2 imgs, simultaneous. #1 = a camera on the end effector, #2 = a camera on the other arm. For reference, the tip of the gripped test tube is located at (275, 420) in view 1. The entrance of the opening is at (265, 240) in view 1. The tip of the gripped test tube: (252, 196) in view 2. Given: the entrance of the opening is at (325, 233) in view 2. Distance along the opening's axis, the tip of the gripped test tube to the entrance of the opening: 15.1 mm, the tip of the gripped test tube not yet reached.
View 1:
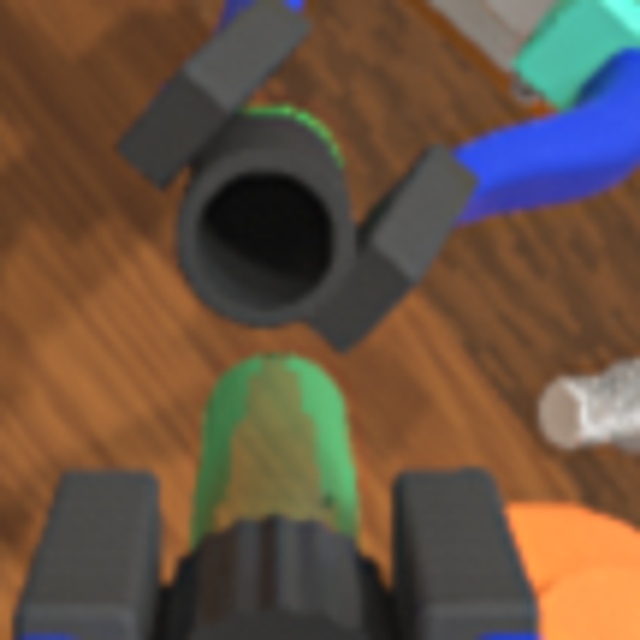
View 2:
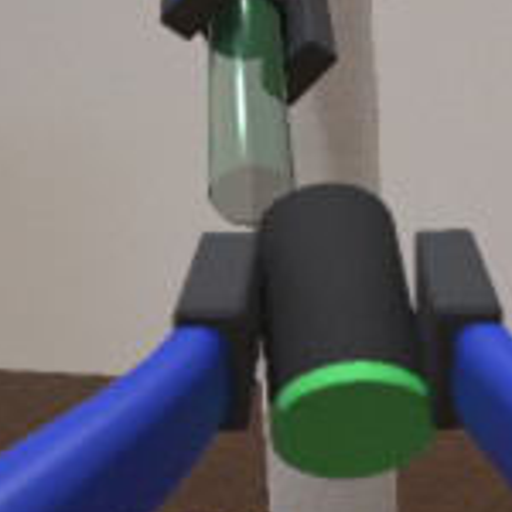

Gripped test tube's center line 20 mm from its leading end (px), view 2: (247, 98)
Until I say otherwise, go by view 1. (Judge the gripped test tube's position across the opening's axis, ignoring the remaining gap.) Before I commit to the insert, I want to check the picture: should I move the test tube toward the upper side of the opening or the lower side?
Move it toward the upper side in the picture.
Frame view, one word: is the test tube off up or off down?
down
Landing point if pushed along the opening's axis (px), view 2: (258, 287)
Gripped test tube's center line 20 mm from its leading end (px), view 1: (275, 512)
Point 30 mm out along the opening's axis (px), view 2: (304, 71)
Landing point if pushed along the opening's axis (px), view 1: (274, 367)
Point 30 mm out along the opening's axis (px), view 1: (263, 332)
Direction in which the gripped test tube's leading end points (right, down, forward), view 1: [-0.07, -0.16, 0.99]
